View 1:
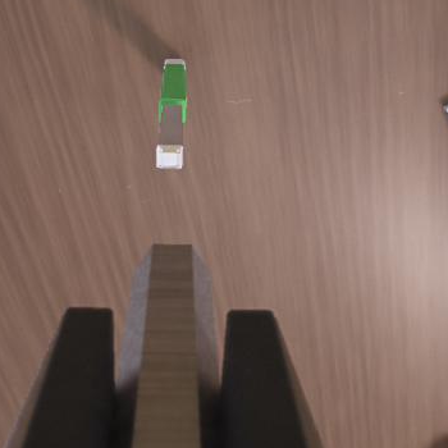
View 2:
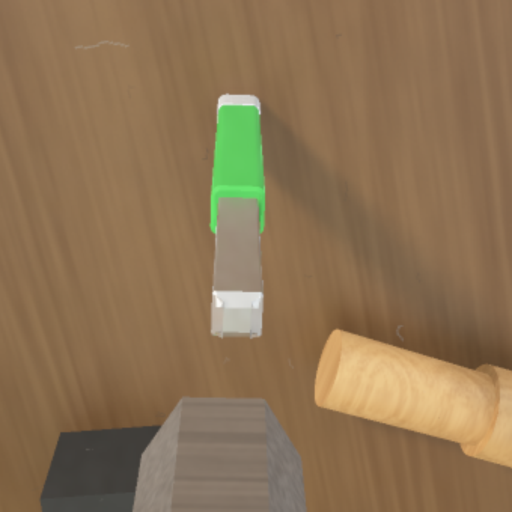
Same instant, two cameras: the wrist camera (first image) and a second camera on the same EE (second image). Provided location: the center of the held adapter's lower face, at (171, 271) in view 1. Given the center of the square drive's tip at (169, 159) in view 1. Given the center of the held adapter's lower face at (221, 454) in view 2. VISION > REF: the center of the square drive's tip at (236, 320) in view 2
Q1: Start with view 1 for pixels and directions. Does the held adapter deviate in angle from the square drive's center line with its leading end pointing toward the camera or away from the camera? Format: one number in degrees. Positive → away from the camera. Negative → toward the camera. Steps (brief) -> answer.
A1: Leading end at (171, 271)
20 mm back along its center line: (168, 372)
If it were straight, that would be at (168, 374)
The difference has a component of 1.8 px toward the camera
At about 5.56 px/mm, that's 1.8 / 5.56 = 0.3 mm
Its rear end leans asin(0.3 / 20) = 1° that way, so its leading end points away from the camera
=> 1
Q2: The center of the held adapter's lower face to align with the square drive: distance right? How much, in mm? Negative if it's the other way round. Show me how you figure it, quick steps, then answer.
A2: Leading end at (171, 271), square drive at (169, 159)
Gap along the axis ≈ 33.2 mm
Pushed straight on, it lands at (174, 180)
Its miss has a component of 5.8 px right
Scale that way ≈ 4.02 px/mm
Offset = 5.8 / 4.02 = 1.4 mm
=> -1.4
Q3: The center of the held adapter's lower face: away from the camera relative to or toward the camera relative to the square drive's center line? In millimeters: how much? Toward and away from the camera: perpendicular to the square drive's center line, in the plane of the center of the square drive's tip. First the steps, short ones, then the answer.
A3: View 1: leading end at (171, 271), square drive at (169, 159)
View 2: leading end at (221, 454), square drive at (236, 320)
Let g be the gap along the axis, d the offset away from view 1's camera, and s the offset to the right in view 1
s ≈ 1.4 mm
In view 1 it looks 19.8 mm out along the axis: 0.44 g + 0.9 d - 0.01 s = 19.8
In view 2 it looks 11.3 mm out along the axis: 0.49 g - 0.87 d - 0.03 s = 11.3
Solving: g = 33.3 mm, d = 5.7 mm
=> away, 5.7 mm
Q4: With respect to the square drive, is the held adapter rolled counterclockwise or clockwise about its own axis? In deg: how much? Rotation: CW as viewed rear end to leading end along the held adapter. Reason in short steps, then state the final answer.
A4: Across its leading end, its midline runs from (135, 270) to (207, 272)
Matched to the square drive, that would run from (135, 270) to (207, 272)
So it's rolled about 0°
=> 0°
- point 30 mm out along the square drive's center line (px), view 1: (165, 233)
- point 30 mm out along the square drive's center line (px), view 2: (235, 484)
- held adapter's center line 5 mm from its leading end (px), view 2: (220, 494)
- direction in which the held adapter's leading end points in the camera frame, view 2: [-0.02, -0.34, 0.94]
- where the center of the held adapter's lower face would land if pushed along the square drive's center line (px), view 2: (227, 277)
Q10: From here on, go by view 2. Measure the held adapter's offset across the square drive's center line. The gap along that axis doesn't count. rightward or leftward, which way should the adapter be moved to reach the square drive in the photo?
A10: rightward
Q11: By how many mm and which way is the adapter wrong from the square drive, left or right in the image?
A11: 1.3 mm left
